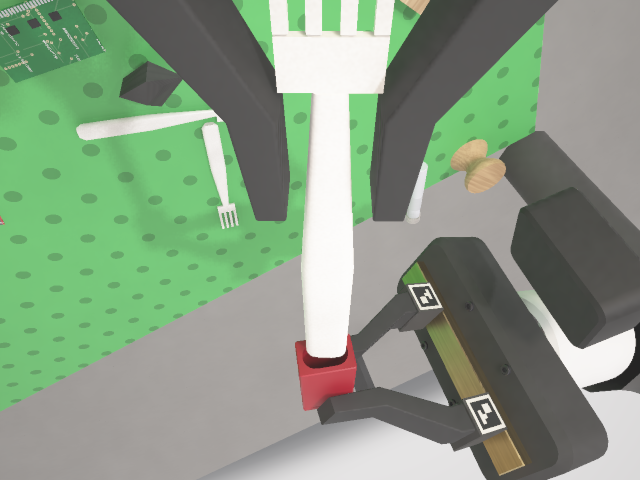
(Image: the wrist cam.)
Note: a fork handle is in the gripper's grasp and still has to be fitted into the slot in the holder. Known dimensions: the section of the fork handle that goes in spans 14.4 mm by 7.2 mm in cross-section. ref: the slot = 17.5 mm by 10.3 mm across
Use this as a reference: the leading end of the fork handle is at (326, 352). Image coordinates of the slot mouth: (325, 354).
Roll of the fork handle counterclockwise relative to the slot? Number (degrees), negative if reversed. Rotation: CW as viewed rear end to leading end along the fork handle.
-10
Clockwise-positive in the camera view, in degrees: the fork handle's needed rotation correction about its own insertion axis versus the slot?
-10°
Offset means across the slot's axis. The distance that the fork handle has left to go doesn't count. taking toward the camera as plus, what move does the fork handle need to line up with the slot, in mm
-1.1 mm
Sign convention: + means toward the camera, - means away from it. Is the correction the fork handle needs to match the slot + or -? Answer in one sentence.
The correction is -.
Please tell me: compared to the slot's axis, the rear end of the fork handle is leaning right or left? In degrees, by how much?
0°
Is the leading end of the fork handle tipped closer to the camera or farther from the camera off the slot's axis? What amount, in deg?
0°
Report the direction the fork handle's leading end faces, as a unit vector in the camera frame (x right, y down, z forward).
[0.00, 0.62, 0.78]
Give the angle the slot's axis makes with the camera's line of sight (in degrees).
24°
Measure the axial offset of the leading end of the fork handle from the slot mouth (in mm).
4.4 mm
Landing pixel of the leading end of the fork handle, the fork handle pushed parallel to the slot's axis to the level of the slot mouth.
(326, 357)
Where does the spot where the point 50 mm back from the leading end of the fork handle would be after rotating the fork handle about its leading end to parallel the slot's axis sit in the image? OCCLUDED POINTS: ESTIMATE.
(326, 277)
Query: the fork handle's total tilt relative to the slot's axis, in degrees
0°
